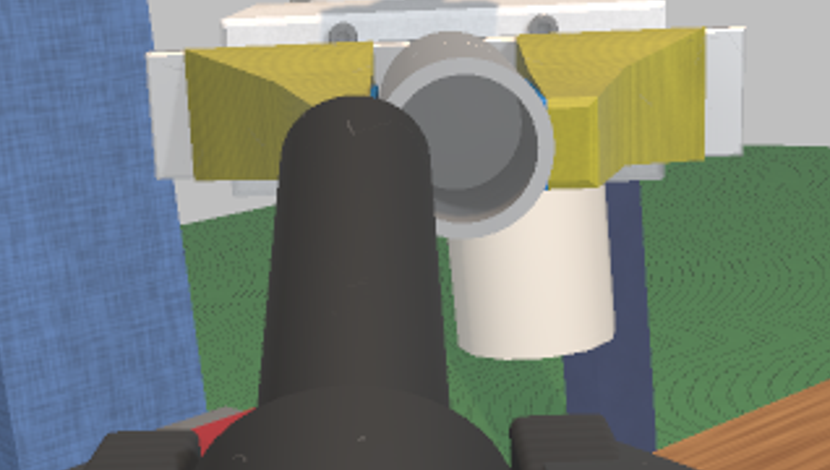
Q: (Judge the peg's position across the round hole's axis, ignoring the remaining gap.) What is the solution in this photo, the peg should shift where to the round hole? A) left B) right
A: B

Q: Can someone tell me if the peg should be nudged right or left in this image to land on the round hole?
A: It should be nudged right.

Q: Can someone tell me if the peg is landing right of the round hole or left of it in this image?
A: It's landing left of it.

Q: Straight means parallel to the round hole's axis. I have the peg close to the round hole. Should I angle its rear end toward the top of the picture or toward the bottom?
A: Top

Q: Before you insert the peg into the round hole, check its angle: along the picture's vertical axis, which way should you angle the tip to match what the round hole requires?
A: Down
